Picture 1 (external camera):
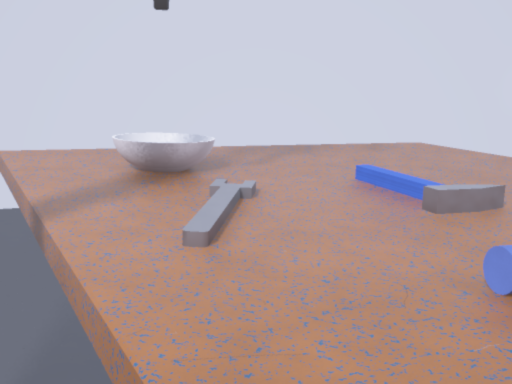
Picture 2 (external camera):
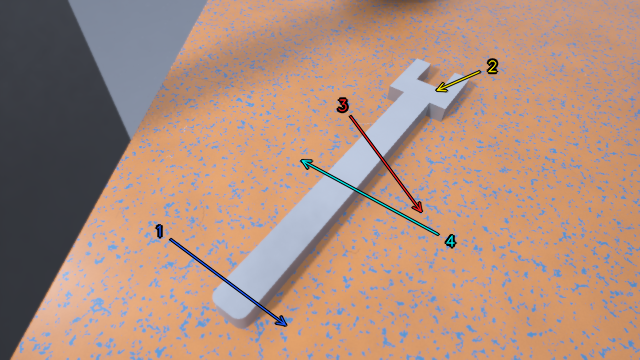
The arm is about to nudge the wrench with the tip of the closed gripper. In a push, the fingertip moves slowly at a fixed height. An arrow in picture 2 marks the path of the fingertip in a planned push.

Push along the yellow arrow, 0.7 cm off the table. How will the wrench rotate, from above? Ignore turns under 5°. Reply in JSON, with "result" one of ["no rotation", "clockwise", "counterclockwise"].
{"result": "no rotation"}

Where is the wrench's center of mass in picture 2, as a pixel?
(371, 152)
